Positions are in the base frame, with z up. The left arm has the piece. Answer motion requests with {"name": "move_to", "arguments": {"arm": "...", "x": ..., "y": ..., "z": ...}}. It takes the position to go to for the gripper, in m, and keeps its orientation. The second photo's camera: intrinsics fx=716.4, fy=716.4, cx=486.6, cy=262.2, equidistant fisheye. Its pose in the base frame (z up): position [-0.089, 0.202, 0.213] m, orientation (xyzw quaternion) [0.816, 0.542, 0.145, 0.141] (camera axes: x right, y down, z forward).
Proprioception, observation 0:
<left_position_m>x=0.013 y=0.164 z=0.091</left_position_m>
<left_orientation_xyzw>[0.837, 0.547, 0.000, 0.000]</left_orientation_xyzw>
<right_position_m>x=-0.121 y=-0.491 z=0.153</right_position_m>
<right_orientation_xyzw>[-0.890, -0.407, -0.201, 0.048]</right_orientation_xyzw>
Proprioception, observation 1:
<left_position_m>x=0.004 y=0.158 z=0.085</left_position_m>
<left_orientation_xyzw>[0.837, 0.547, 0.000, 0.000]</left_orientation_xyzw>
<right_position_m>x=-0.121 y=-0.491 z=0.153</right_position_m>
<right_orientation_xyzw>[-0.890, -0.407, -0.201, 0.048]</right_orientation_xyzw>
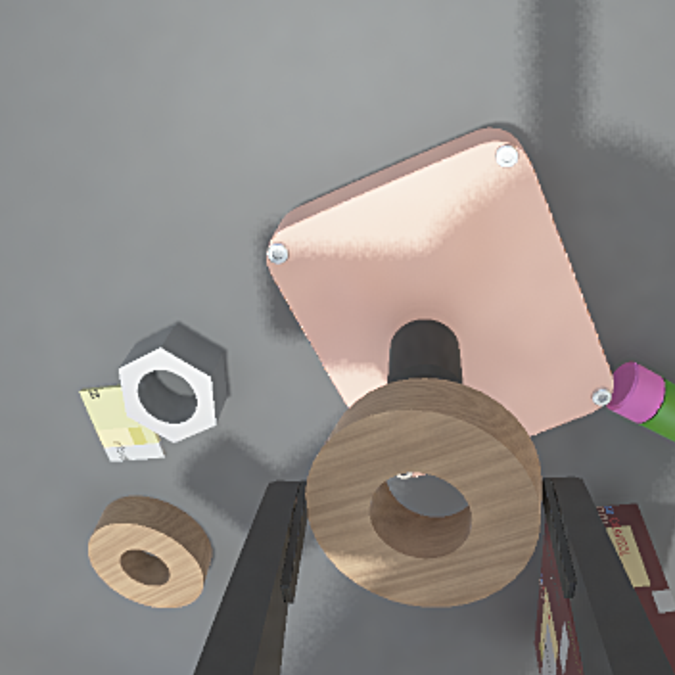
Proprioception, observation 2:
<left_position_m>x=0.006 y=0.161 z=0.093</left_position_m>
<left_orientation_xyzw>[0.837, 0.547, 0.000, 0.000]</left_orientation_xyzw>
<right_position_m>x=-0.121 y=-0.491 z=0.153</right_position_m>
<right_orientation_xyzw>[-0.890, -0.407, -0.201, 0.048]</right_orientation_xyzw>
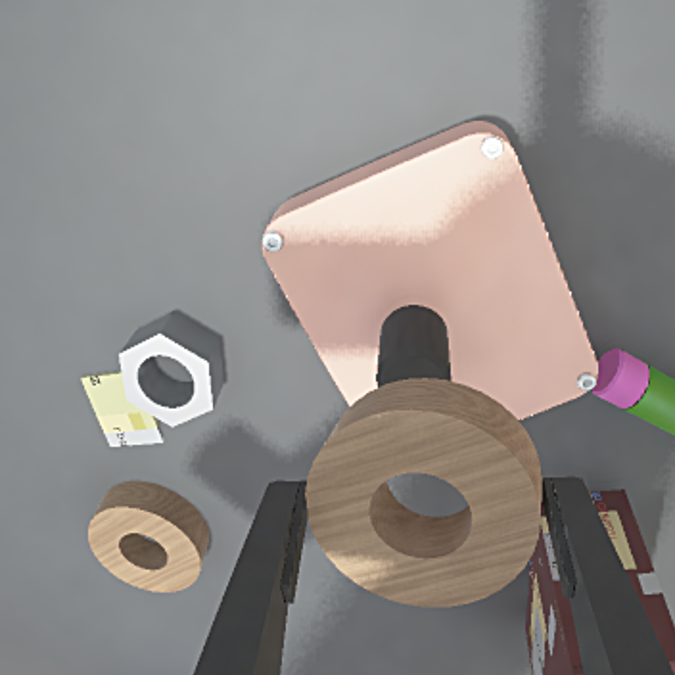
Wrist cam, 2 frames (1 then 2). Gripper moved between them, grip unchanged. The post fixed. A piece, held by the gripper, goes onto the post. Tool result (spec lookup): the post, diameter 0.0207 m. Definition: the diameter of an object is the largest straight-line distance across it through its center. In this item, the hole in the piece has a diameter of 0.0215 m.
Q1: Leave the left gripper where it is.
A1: {"name": "move_to", "arguments": {"arm": "left", "x": 0.006, "y": 0.161, "z": 0.093}}
